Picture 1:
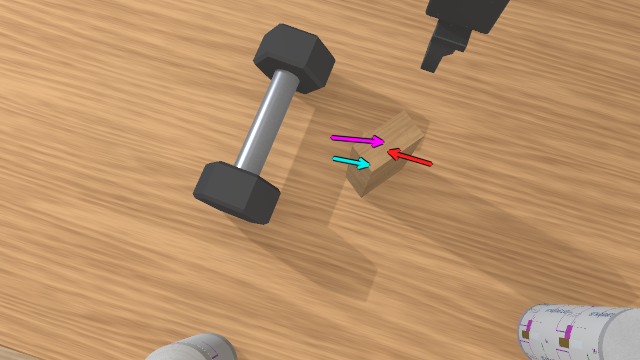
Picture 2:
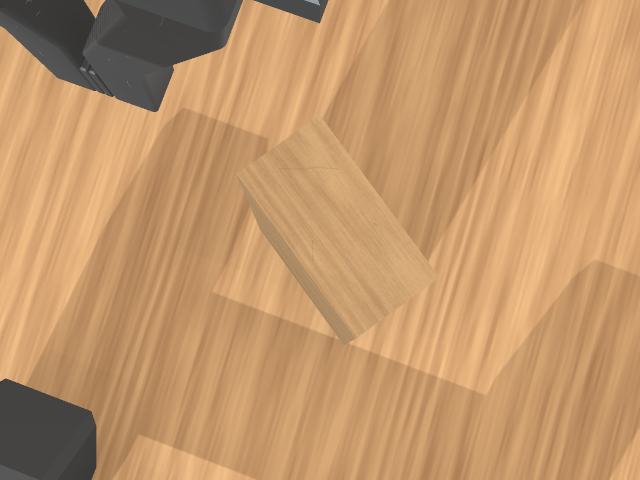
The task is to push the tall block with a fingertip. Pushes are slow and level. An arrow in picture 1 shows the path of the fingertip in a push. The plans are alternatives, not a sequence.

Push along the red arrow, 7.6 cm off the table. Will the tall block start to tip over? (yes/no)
yes

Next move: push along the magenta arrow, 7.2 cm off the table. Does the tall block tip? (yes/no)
yes
